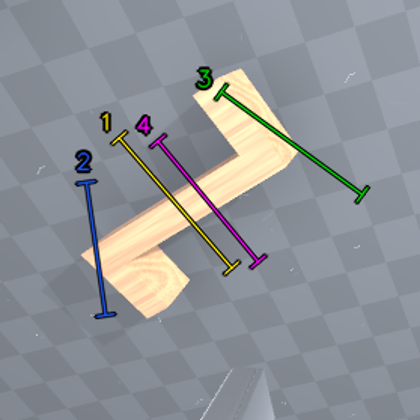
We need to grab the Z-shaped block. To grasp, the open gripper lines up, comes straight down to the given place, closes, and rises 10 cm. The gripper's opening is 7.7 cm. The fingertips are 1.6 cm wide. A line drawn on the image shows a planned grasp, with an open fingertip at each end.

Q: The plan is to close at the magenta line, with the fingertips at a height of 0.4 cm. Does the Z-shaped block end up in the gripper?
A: Yes.
